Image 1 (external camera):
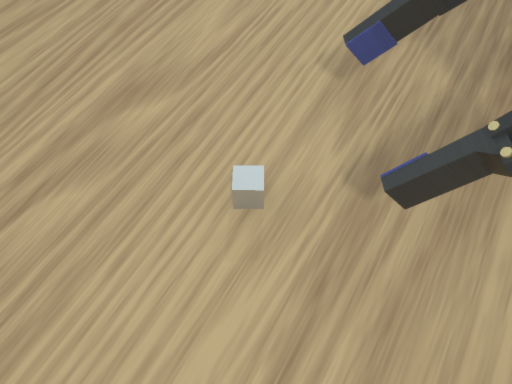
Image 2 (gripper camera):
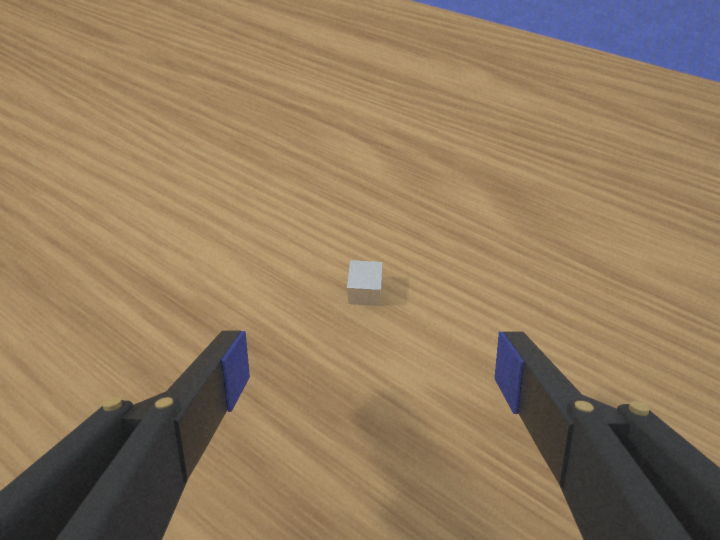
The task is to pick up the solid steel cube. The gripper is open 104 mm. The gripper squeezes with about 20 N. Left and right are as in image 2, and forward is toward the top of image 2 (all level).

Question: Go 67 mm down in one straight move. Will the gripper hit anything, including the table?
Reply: Yes
